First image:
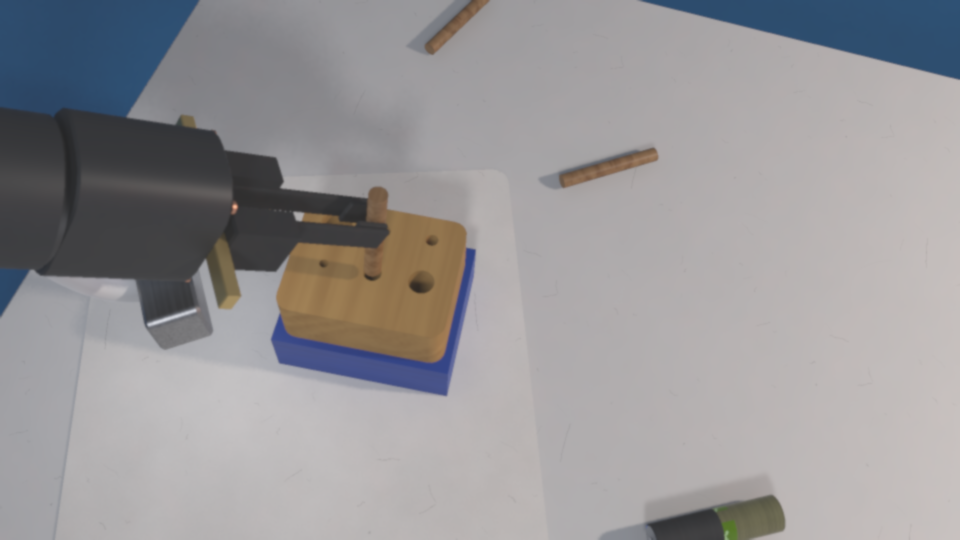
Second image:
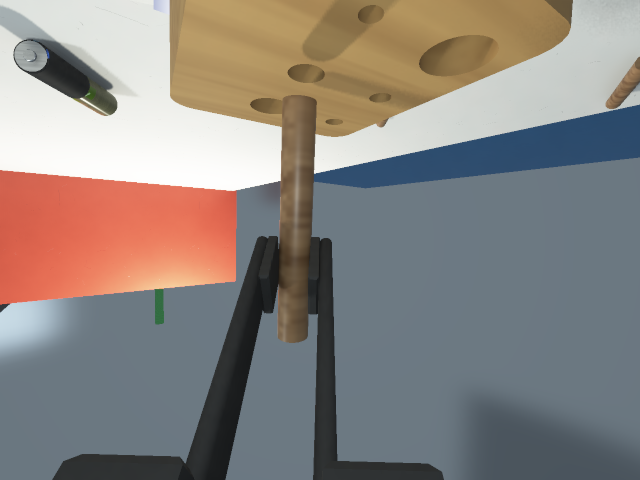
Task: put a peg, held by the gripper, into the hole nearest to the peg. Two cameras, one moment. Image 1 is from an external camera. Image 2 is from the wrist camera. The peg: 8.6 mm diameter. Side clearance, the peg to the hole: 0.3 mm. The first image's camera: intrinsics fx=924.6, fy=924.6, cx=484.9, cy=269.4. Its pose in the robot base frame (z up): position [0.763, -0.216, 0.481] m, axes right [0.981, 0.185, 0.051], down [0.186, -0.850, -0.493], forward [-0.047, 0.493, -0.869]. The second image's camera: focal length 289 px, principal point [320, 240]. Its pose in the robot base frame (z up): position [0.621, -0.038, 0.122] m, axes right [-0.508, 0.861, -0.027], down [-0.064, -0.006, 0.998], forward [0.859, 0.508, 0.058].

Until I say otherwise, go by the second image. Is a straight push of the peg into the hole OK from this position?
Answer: Not yet. Tilt the peg's tail end 5 deg to the near side, pivoting on its tip. Shift the peg 1.5 mm right. Then slide it straight in.
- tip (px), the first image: [372, 268]
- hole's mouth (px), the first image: [372, 272]
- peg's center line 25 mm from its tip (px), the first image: [374, 241]
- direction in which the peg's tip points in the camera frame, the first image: [-0.14, 0.50, 0.85]
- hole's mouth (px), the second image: [306, 74]
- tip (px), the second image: [299, 100]
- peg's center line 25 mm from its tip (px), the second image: [296, 201]
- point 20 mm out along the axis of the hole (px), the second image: [304, 155]
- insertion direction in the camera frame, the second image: [0.03, -1.00, -0.06]
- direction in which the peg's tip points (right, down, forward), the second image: [0.04, -0.99, -0.15]
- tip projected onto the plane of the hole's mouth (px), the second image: [300, 73]
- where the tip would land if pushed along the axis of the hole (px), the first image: [373, 275]
